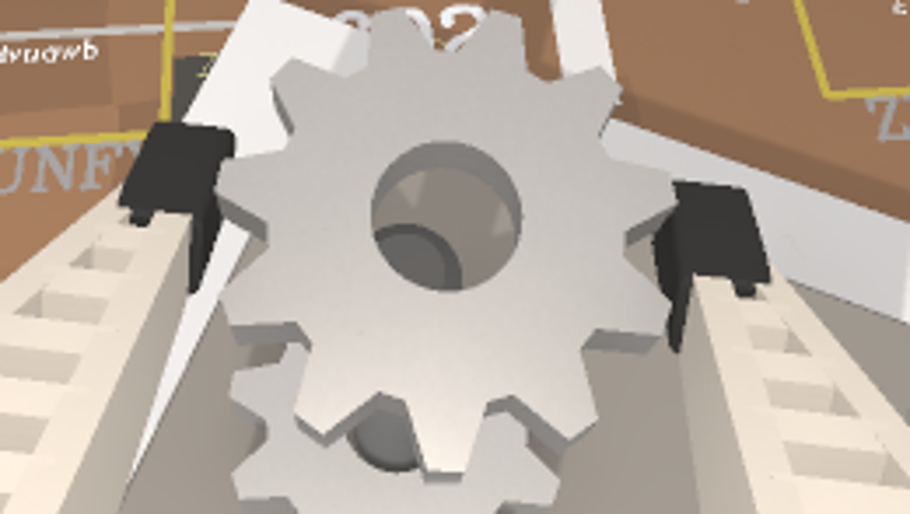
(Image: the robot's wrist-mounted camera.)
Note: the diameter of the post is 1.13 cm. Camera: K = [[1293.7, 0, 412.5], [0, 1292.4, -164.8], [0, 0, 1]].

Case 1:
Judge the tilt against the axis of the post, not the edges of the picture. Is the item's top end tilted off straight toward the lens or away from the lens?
Toward the lens, 5 degrees.
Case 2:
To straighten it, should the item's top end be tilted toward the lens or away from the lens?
Away from the lens, 5 degrees.
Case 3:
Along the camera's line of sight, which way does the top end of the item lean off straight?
Toward the camera
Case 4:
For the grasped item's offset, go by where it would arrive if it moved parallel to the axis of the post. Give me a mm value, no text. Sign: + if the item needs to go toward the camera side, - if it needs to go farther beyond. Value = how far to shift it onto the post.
2
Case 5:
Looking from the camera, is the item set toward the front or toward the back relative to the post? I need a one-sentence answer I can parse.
It is set toward the back.
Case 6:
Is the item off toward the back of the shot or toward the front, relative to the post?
Toward the back
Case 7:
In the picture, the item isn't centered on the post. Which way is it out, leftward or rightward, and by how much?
Rightward, 3 mm
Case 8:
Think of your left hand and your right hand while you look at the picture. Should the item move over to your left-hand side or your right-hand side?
It should move over to the left-hand side.
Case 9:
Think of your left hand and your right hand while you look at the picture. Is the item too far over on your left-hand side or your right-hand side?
It's too far over on the right-hand side.
